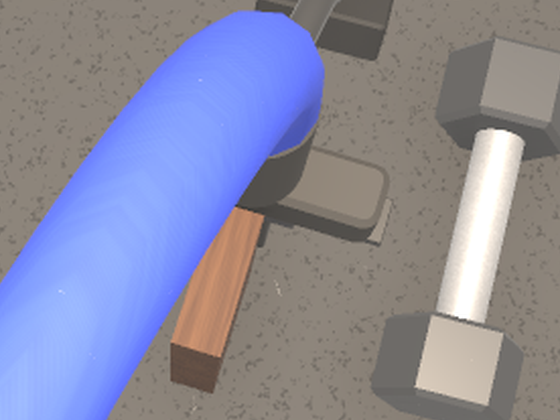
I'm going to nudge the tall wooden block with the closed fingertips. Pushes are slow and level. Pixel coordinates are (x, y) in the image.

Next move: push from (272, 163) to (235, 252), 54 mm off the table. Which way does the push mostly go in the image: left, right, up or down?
down

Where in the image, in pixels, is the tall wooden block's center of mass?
(214, 303)

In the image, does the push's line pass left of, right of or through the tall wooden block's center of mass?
Through it

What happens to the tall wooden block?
It slides along with almost no turn.
